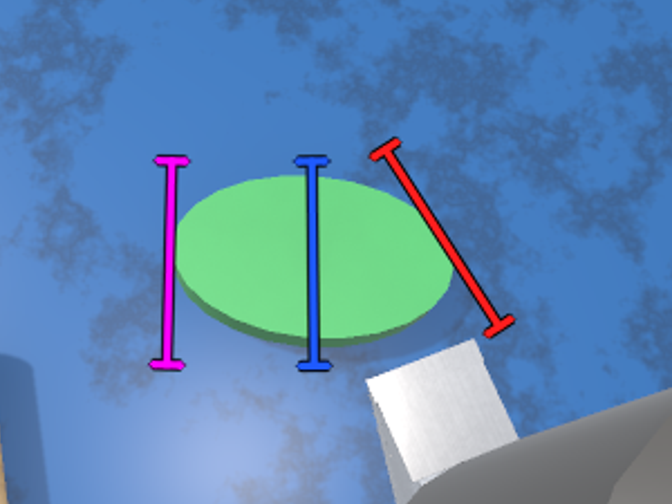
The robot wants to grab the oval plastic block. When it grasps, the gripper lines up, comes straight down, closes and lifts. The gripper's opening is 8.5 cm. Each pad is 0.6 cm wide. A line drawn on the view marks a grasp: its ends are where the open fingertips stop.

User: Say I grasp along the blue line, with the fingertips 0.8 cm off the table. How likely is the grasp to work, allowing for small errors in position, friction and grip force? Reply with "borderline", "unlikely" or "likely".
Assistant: likely
